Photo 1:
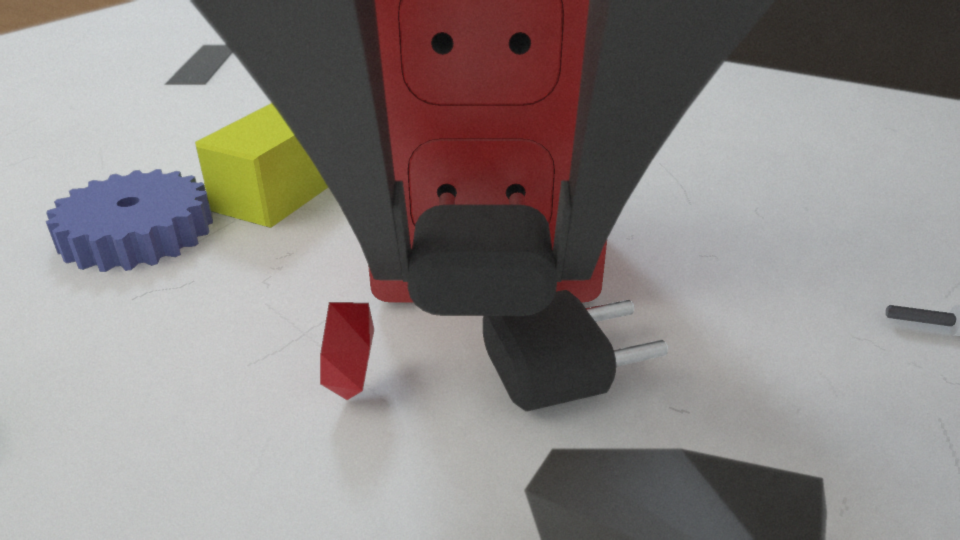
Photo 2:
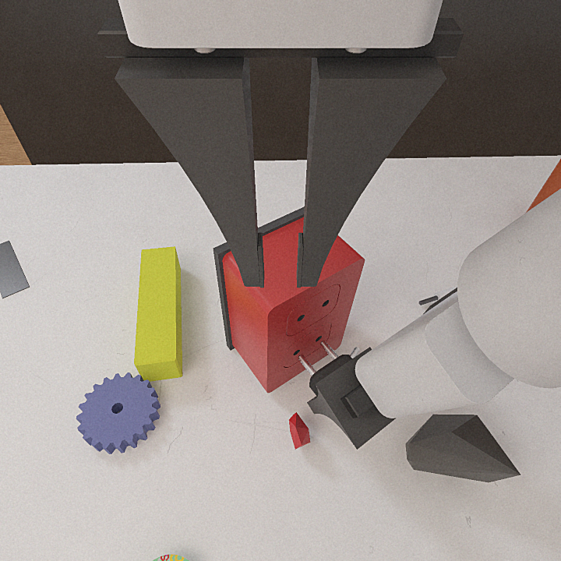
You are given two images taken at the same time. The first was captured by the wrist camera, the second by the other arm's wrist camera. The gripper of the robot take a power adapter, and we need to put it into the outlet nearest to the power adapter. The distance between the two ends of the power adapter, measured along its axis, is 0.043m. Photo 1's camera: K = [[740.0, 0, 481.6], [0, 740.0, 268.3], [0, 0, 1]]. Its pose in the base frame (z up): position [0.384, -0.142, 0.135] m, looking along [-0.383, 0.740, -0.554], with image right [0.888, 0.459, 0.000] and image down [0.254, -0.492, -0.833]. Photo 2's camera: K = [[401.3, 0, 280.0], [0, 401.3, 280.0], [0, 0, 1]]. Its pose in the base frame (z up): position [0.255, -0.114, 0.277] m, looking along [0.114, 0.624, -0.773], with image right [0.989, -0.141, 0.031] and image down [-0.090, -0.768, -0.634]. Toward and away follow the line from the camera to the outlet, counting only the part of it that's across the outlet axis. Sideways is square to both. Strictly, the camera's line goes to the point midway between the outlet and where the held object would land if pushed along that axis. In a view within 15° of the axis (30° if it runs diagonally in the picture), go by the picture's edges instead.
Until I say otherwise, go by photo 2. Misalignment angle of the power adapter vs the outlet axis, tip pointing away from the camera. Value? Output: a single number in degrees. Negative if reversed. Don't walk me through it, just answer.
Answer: 0

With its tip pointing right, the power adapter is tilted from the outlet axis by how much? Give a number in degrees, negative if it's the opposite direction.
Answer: 0

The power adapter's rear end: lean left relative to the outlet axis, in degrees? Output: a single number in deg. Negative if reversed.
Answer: 0
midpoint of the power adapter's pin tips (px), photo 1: [482, 199]
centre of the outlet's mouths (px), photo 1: [481, 192]
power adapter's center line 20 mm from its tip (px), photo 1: [482, 237]
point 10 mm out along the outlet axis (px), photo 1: [481, 210]
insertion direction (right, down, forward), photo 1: [0.00, -0.55, 0.83]
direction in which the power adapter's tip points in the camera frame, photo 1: [0.00, -0.55, 0.83]
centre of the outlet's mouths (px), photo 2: [307, 345]
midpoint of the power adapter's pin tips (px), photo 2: [311, 349]
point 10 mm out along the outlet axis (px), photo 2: [317, 356]
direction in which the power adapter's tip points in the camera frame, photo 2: [-0.58, -0.64, 0.50]
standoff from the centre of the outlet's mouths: 3.5 mm
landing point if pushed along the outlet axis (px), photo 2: [308, 345]
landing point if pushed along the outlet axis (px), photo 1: [482, 192]
